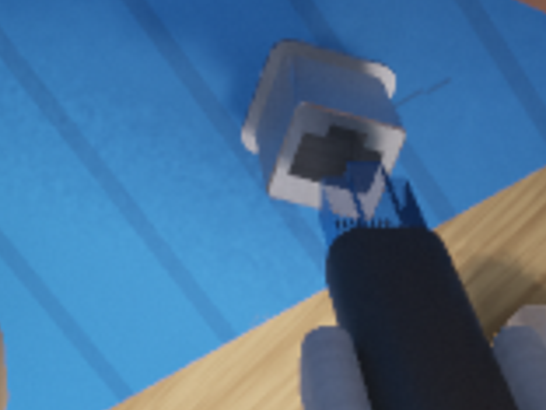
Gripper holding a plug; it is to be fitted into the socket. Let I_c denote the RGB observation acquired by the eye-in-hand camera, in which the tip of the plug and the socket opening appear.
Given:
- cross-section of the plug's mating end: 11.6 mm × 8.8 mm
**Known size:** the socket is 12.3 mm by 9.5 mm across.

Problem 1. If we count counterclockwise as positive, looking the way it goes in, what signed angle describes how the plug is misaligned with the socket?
16°

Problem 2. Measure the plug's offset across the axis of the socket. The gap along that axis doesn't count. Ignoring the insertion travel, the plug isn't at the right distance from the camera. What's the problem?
It's too far from the camera.

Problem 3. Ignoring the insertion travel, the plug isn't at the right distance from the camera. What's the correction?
Bring it closer to the camera.

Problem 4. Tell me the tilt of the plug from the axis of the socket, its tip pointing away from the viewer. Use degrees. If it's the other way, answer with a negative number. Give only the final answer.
0

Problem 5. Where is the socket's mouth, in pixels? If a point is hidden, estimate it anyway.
[336, 163]

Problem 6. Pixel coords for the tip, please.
[361, 196]

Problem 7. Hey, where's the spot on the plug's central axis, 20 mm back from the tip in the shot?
[394, 288]

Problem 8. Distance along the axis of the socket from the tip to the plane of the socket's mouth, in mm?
7 mm

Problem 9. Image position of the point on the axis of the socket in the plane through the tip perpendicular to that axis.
[345, 192]

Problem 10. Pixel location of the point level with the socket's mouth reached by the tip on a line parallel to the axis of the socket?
[351, 167]

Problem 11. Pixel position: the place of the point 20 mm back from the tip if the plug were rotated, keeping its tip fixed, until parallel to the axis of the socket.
[394, 288]

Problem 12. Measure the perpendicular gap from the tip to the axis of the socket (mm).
2
